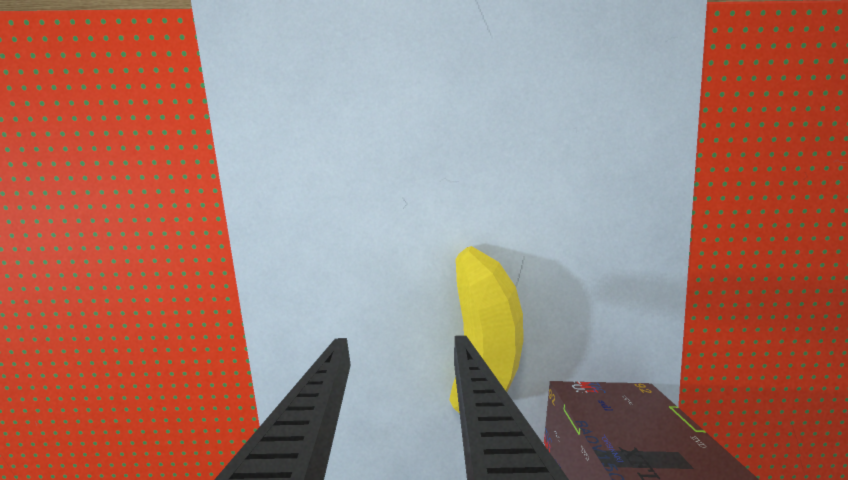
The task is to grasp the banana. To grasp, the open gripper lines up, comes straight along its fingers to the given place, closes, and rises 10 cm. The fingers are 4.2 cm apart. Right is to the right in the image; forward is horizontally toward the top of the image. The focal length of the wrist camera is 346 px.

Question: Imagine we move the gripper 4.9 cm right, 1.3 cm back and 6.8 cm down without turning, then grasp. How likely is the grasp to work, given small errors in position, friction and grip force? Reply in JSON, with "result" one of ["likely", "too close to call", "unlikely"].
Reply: {"result": "likely"}

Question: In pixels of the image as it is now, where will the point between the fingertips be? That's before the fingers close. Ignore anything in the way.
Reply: [489, 315]

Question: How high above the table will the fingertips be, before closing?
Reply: 0.9 cm

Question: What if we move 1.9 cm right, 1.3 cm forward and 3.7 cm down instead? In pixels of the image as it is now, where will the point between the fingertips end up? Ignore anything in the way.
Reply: [444, 289]

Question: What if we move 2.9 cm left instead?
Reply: [329, 350]

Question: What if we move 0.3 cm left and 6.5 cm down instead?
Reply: [404, 296]

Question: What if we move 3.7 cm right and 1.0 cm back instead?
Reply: [493, 374]
